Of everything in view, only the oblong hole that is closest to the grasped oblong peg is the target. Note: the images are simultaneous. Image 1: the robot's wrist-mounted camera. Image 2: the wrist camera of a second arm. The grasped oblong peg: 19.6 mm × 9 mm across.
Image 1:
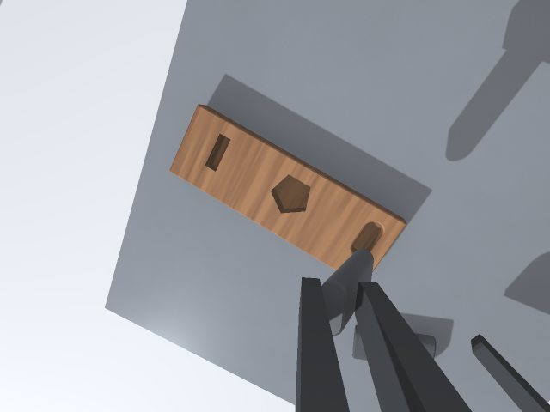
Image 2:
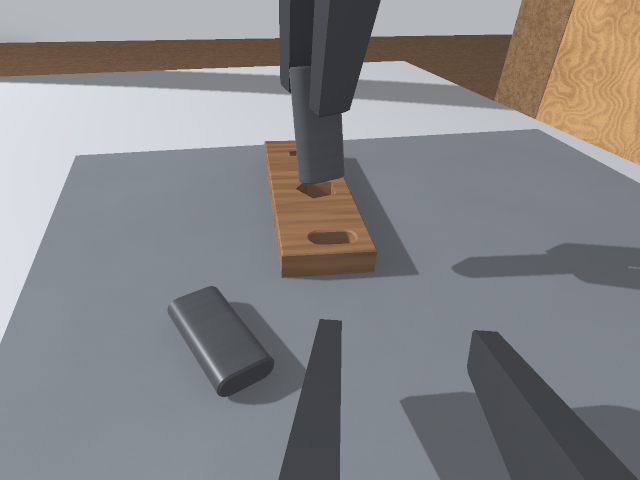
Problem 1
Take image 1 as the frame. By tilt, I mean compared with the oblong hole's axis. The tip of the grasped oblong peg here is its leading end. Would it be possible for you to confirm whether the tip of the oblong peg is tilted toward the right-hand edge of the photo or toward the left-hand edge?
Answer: It is tilted toward the right-hand edge.

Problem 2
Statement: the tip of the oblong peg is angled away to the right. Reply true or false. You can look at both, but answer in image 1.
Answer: true

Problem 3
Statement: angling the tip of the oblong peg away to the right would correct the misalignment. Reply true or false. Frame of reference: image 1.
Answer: false

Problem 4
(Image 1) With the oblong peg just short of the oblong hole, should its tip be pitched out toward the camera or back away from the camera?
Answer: Out toward the camera

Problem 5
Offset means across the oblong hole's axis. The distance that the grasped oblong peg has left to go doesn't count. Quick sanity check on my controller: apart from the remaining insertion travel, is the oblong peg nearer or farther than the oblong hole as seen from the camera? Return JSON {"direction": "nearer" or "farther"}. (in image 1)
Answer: {"direction": "farther"}

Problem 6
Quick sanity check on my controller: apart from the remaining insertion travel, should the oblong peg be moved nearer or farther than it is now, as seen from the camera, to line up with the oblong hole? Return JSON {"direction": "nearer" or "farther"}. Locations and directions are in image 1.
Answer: {"direction": "nearer"}

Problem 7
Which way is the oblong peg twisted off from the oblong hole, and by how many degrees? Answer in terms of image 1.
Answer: Counterclockwise, 25°

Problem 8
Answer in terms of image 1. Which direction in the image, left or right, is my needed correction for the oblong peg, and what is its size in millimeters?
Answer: Right, 4 mm
